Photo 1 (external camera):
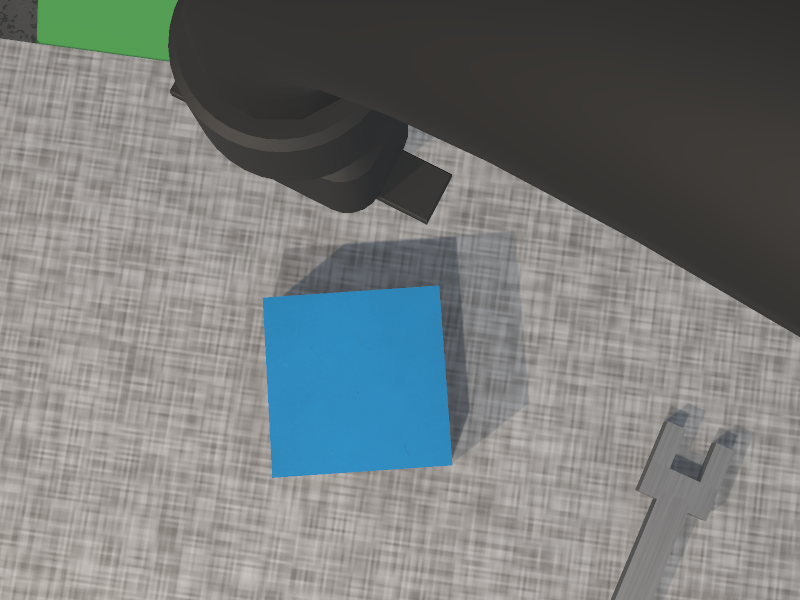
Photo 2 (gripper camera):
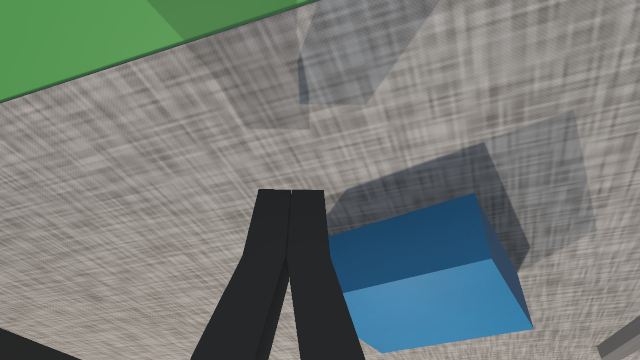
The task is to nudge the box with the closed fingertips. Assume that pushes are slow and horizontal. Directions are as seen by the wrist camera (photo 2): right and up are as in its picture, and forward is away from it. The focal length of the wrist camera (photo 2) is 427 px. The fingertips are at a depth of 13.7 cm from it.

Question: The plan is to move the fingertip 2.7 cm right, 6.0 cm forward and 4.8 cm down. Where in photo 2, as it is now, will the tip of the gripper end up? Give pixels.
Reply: (358, 302)

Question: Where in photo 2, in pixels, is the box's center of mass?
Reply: (420, 286)

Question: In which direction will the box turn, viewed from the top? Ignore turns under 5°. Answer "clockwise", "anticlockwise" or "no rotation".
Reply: anticlockwise
